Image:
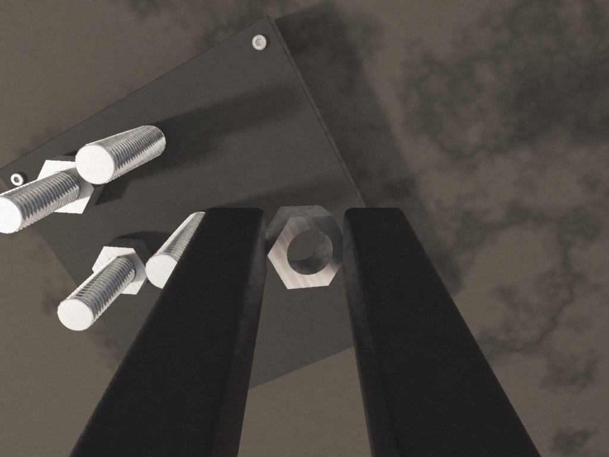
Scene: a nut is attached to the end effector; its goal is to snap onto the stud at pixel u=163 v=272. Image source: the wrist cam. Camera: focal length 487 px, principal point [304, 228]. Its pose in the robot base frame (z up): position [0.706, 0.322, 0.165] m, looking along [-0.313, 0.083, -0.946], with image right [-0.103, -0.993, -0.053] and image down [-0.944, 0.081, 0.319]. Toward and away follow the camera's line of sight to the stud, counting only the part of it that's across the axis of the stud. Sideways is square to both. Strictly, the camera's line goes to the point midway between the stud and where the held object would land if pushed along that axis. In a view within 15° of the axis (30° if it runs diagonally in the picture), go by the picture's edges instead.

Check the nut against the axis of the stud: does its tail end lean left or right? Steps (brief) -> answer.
Leading end at [298, 239]
10 mm back along its center line: [312, 255]
If it were straight, that would be at [295, 256]
The difference has a component of 14.4 px right
At about 4.75 px/mm, that's 14.4 / 4.75 = 3.0 mm
Its tail end leans asin(3.0 / 10) = 17° that way, so its leading end points left
=> Right

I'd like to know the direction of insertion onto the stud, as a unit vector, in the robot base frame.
[0.00, 0.00, -1.00]

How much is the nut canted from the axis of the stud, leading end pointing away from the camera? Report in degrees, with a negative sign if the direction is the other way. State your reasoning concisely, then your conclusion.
Leading end at [298, 239]
10 mm back along its center line: [312, 255]
If it were straight, that would be at [295, 256]
The difference has a component of 7.6 px toward the camera
At about 4.5 px/mm, that's 7.6 / 4.5 = 1.7 mm
Its tail end leans asin(1.7 / 10) = 10° that way, so its leading end points away from the camera
=> +10

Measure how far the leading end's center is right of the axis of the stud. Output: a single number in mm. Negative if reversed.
+24.5

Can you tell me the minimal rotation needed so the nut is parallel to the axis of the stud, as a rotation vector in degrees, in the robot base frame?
[-20, 2, 0]

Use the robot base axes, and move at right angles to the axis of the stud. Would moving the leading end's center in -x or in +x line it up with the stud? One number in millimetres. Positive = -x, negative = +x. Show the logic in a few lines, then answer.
Move right ≈ -24.5 mm, along [-0.57, -0.82, 0.00]
Move away from the camera ≈ 27.1 mm, along [-0.82, 0.57, 0.00]
x: -24.5 × -0.57 + 27.1 × -0.82 = -8.3 mm
=> +8.3

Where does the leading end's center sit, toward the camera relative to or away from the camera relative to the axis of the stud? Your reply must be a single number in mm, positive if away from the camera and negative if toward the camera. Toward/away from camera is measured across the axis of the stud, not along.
-27.1

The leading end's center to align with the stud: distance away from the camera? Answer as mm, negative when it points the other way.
+27.1

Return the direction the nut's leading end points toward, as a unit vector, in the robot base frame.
[0.03, 0.35, -0.94]

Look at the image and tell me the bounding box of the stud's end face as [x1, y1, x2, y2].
[145, 254, 182, 289]

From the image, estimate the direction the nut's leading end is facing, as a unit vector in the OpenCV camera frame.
[-0.30, -0.30, 0.91]

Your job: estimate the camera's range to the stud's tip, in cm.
12.8 cm

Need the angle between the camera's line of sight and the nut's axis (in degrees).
26°

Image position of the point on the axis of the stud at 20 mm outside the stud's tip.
[133, 310]

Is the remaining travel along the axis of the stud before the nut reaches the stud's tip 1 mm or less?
No

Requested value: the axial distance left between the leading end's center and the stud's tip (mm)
6.9 mm

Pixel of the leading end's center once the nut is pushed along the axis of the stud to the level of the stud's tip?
[300, 229]

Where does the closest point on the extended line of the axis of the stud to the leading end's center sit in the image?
[154, 283]
